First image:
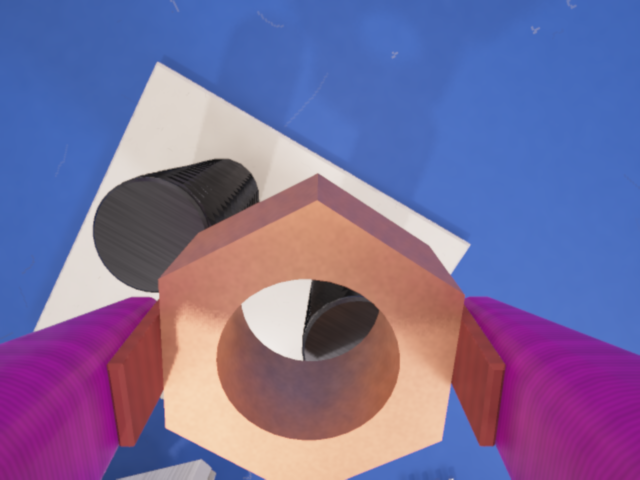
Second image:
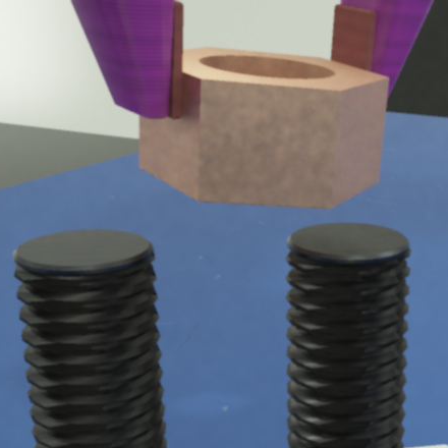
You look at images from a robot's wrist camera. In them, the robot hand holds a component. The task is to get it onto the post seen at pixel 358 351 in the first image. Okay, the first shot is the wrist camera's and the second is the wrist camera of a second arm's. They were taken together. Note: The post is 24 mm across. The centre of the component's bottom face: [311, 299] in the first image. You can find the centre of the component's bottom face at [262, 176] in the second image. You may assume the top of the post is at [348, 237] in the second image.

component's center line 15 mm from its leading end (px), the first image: [309, 343]
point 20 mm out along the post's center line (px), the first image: [364, 409]
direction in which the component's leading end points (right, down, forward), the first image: [0.00, -0.30, 0.95]
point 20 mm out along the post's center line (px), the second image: [350, 131]
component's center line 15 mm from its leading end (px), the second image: [266, 96]
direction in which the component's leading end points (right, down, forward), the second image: [-0.12, 0.92, 0.36]
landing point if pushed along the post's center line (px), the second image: [263, 228]
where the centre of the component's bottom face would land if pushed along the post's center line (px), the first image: [313, 281]
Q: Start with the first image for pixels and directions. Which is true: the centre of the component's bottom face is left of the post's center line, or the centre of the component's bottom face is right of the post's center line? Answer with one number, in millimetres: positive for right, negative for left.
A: -8.8
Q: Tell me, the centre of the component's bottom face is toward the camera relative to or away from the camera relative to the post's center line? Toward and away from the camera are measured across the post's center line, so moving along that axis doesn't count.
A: toward
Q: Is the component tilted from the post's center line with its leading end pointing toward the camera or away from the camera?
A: toward
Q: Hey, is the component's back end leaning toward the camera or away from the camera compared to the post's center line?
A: away
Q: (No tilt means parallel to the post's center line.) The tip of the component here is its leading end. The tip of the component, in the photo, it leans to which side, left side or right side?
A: left
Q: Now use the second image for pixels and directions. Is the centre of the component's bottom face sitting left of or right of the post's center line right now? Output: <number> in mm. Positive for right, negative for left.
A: -16.1
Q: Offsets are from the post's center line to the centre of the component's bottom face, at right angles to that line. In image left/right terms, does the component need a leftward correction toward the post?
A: No
